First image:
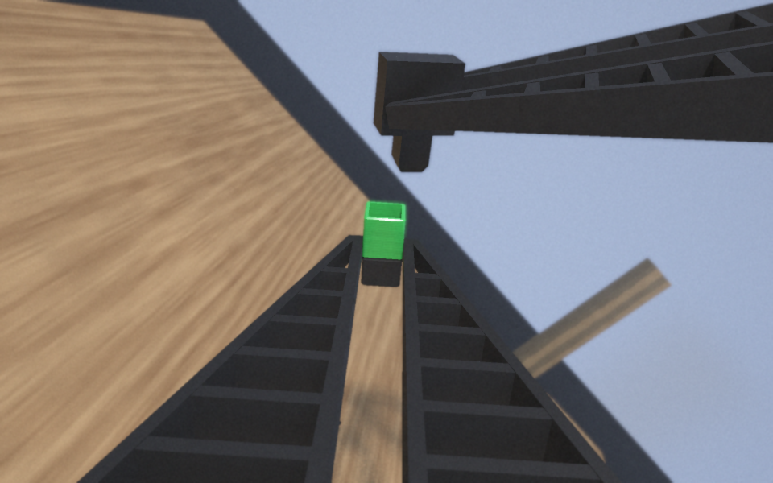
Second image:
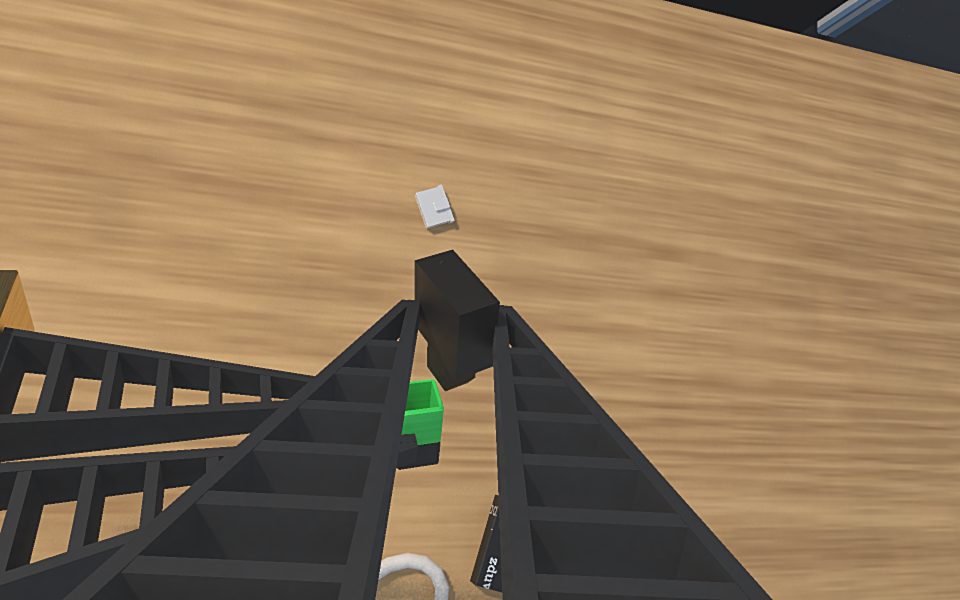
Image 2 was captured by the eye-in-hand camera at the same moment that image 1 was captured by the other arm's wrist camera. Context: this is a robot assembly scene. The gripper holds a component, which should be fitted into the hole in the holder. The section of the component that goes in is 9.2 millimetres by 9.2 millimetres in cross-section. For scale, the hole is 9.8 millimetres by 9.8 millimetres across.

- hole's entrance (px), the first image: (385, 210)
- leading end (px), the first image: (408, 168)
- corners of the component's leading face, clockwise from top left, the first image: (395, 163), (416, 163), (422, 172), (400, 172)
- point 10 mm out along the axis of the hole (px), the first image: (387, 179)
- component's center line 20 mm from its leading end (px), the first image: (416, 103)
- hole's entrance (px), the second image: (418, 395)
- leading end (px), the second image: (450, 378)
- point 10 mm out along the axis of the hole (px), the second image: (420, 369)
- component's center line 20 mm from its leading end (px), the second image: (453, 321)
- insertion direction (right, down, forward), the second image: [-0.10, 0.79, 0.61]
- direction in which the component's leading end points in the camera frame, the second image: [-0.07, 0.76, 0.64]
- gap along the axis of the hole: 11 mm
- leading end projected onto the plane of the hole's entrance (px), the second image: (447, 409)
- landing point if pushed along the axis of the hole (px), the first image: (405, 202)

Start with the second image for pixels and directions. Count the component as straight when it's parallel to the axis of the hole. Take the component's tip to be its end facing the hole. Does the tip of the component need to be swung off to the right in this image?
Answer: No.

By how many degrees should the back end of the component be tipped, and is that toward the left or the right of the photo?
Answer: 2°, toward the right.

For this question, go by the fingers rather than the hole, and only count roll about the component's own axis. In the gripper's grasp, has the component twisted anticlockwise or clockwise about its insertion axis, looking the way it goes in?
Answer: Anticlockwise

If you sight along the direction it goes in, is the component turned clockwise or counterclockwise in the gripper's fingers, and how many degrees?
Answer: Counterclockwise, 31 degrees

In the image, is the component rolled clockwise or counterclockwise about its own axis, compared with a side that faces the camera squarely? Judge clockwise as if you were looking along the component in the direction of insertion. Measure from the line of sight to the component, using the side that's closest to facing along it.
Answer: counterclockwise

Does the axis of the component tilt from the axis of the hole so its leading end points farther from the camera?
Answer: yes

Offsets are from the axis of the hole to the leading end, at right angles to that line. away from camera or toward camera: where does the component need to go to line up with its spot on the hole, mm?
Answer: away from camera, 4 mm

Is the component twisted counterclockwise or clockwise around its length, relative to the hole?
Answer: counterclockwise

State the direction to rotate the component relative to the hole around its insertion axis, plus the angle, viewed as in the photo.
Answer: clockwise, 15°
